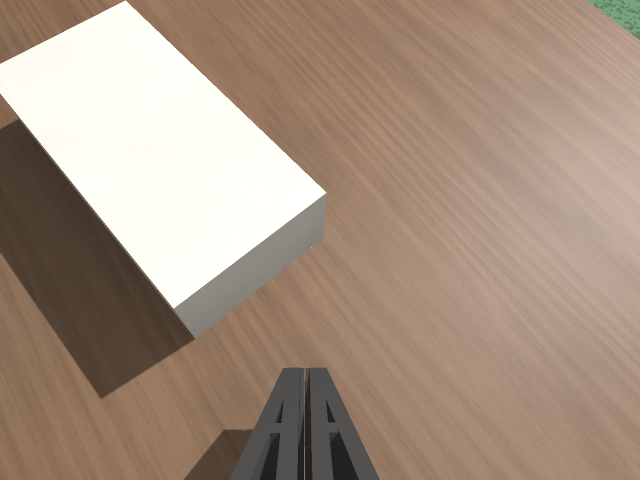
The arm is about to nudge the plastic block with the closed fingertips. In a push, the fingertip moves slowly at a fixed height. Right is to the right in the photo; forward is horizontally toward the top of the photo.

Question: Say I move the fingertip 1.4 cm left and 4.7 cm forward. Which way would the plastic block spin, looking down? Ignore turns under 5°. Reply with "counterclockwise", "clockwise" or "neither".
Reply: counterclockwise

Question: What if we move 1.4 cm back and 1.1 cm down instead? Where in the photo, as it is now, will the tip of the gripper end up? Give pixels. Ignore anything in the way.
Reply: (304, 457)
